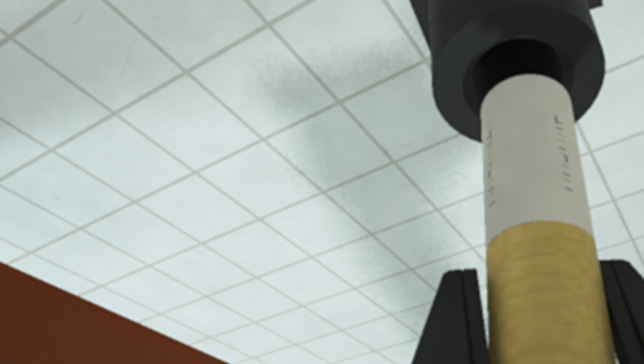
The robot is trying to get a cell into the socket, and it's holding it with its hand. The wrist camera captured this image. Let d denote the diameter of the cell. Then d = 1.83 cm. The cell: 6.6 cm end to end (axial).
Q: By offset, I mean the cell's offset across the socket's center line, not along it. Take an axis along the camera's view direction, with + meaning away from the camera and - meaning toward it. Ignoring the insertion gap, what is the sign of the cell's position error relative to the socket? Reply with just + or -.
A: -

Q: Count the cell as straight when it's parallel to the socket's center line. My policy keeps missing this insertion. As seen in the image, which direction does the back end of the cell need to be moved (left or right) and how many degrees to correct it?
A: Right, 3 degrees

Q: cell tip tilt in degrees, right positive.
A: 3
